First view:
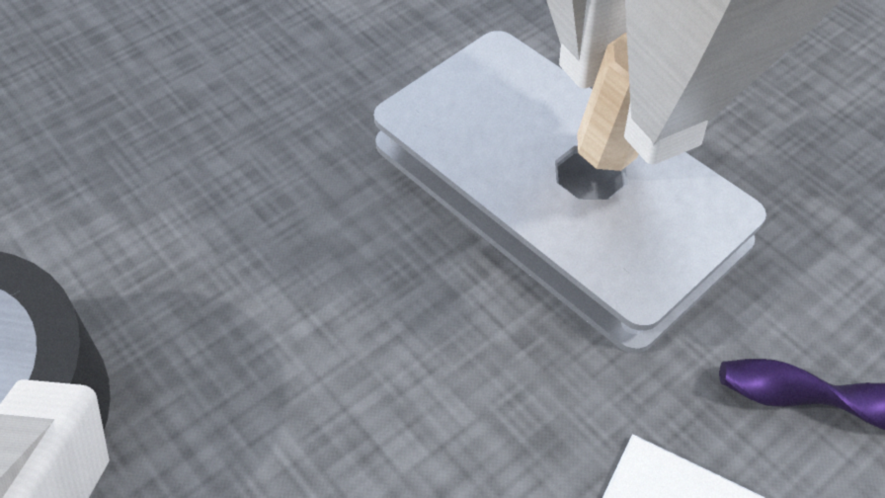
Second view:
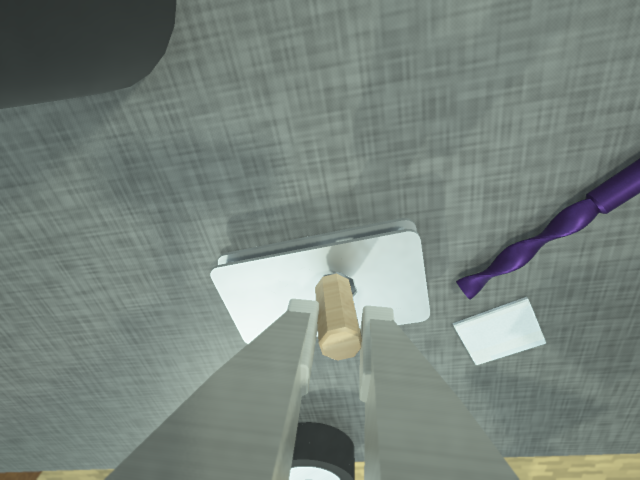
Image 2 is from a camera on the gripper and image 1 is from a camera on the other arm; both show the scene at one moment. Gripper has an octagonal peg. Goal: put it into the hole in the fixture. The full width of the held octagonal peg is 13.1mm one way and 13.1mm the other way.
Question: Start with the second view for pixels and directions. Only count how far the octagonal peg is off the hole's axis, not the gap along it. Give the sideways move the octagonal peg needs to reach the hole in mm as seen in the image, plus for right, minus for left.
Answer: +1.4 mm
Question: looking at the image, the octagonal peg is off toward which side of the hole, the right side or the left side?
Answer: the left side
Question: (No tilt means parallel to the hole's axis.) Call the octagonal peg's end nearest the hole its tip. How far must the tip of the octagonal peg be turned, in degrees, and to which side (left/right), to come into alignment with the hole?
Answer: 7 degrees, right
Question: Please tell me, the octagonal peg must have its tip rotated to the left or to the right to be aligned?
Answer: To the right.
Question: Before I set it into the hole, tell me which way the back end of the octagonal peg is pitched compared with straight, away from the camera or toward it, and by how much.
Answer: Toward the camera by 2°
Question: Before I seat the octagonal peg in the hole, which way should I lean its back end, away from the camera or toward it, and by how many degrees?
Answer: Away from the camera, by 2 degrees.
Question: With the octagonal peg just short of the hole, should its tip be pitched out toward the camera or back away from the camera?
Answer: Out toward the camera
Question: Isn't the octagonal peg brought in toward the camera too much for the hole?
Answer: Yes
